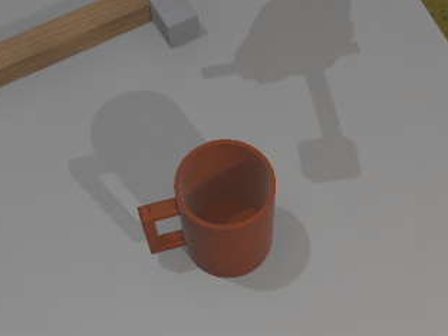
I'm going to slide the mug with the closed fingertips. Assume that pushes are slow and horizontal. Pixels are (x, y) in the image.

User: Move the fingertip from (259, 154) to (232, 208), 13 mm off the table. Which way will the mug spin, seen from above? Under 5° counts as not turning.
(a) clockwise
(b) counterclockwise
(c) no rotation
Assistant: c

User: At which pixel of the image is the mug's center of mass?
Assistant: (219, 217)

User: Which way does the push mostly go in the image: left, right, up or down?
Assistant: down
